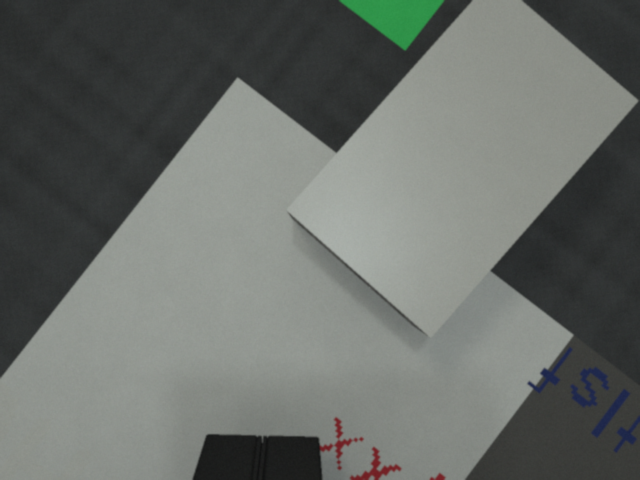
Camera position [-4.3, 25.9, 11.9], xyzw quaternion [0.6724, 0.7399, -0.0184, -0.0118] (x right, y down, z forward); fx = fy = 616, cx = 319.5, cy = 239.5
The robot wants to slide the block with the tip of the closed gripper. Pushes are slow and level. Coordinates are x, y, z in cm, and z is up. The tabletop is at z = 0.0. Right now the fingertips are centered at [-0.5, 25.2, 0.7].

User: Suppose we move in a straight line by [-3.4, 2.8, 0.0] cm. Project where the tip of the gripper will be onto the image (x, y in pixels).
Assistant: [435, 298]

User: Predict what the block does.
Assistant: It slides, and turns counterclockwise by about 20° (seen from above).

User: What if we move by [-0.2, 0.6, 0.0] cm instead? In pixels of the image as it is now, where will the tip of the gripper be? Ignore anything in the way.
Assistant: [296, 462]

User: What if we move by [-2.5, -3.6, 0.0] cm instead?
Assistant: [80, 312]

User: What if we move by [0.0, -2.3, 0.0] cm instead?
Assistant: [136, 458]
